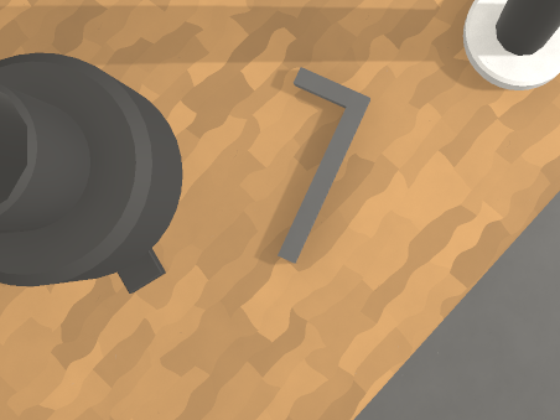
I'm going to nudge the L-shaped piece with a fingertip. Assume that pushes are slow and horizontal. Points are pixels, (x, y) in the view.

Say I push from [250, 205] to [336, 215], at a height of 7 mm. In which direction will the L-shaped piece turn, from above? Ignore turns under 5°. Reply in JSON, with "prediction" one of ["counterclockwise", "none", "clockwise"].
{"prediction": "counterclockwise"}

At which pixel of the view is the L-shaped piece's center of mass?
[324, 154]

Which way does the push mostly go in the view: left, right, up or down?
right
